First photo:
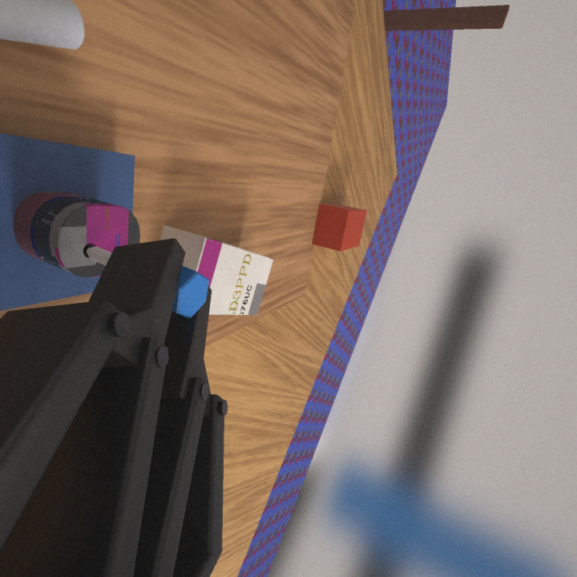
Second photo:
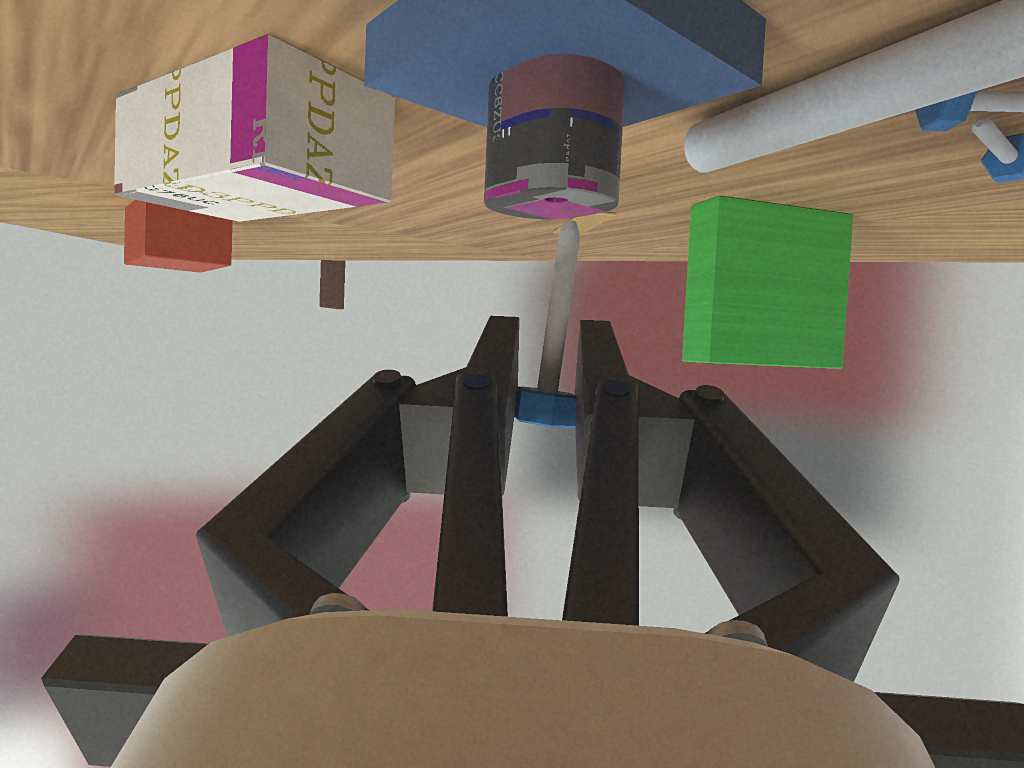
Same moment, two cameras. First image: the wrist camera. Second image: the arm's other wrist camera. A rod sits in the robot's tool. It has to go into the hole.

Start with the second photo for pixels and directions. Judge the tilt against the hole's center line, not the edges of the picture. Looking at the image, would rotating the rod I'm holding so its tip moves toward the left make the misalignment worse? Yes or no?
No

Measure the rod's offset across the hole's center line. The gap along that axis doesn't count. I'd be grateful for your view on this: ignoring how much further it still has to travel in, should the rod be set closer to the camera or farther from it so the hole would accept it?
farther

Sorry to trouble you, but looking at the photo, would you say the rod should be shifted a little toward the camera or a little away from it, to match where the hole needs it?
away

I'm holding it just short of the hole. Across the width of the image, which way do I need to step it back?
To the left.

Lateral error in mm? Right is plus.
3.5 mm
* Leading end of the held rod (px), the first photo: (89, 250)
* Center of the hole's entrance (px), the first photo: (90, 250)
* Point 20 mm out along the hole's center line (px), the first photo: (130, 265)
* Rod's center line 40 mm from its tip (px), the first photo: (185, 292)
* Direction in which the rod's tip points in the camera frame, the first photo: [-0.88, -0.33, 0.34]
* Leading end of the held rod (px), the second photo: (571, 221)
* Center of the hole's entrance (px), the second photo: (556, 200)
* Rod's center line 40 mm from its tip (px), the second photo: (544, 407)
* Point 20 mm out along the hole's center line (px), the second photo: (551, 294)
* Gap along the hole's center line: 4.7 mm
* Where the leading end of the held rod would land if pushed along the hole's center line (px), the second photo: (572, 199)
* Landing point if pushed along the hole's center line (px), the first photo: (80, 247)

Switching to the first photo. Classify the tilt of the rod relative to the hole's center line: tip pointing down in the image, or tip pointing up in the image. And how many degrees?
Up, 2 degrees

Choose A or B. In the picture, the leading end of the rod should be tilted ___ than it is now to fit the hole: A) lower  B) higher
A
